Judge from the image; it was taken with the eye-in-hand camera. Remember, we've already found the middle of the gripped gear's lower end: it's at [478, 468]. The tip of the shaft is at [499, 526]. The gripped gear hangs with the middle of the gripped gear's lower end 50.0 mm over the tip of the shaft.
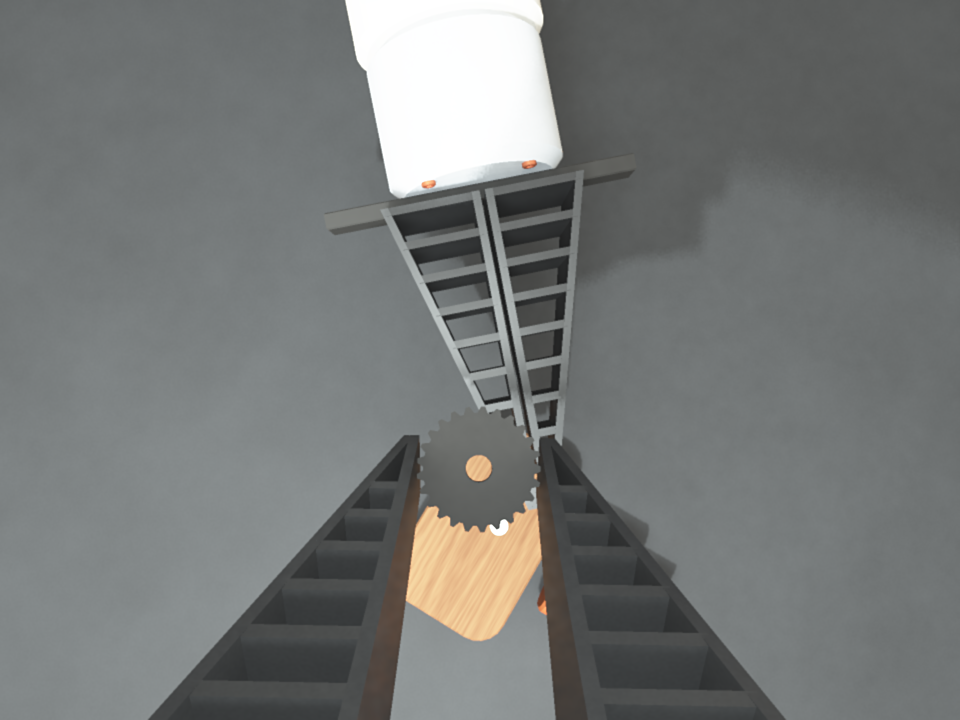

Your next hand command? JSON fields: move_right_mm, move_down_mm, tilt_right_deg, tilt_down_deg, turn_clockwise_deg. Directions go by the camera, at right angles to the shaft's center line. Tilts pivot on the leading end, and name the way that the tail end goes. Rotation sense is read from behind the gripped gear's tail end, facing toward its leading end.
{"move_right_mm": 6.9, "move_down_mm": 20.6, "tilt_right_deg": 0, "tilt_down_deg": 0, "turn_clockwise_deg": 0}
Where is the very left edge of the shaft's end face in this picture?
[490, 526]
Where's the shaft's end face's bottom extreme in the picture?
[499, 535]
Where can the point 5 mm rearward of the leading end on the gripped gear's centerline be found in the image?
[478, 468]
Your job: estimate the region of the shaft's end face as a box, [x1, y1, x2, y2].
[490, 517, 507, 534]
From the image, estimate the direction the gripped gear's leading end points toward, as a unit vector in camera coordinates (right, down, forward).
[-0.01, 0.13, 0.99]
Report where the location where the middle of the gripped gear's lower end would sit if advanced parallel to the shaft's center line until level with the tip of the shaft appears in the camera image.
[478, 464]
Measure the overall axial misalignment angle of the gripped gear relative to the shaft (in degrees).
0°
